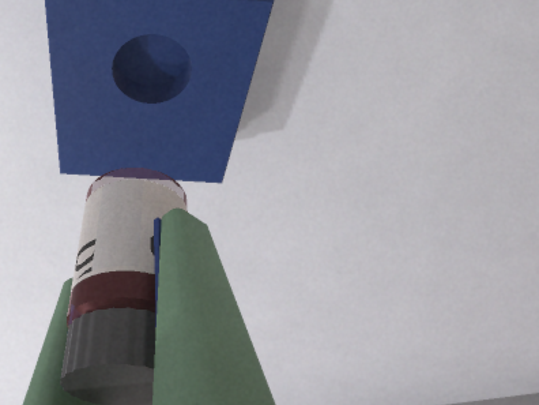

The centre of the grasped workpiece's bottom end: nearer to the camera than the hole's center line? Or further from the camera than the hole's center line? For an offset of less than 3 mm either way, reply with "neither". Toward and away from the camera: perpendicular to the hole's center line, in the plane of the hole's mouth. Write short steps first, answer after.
Leading end at [137, 197], hole at [151, 71]
Gap along the axis ≈ 71.5 mm
Pushed straight in, it lands at [141, 67]
Its miss has a component of 3.5 px nearer to the camera
Scale that way ≈ 2.1 px/mm
Offset = 3.5 / 2.1 = 1.7 mm
=> neither
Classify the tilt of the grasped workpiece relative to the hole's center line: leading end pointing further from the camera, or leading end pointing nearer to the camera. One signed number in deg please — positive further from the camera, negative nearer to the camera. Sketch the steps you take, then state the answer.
Leading end at [137, 197]
50 mm back along its center line: [126, 364]
If it were straight, that would be at [131, 362]
The difference has a component of 2.2 px further from the camera
At about 1.76 px/mm, that's 2.2 / 1.76 = 1.2 mm
Its tail end leans asin(1.2 / 50) = 1° that way, so its leading end points nearer to the camera
=> -1
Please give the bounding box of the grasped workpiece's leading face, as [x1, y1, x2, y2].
[94, 167, 180, 223]
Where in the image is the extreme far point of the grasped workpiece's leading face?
[137, 223]
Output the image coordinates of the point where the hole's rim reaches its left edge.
[111, 70]
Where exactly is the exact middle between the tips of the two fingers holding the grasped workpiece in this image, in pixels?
[130, 255]
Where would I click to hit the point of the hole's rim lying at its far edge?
[150, 103]
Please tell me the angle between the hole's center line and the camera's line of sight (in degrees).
33
